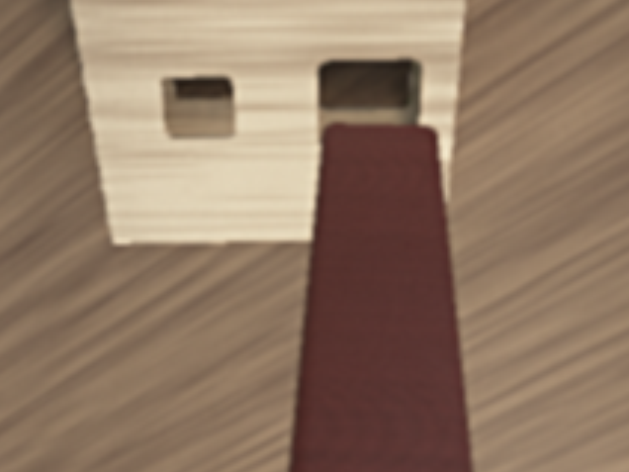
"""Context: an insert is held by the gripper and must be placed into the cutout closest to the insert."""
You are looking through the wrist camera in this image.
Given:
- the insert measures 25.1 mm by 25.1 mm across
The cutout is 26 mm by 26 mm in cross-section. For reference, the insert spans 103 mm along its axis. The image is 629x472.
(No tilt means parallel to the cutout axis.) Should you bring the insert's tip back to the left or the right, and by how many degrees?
The left, 4°
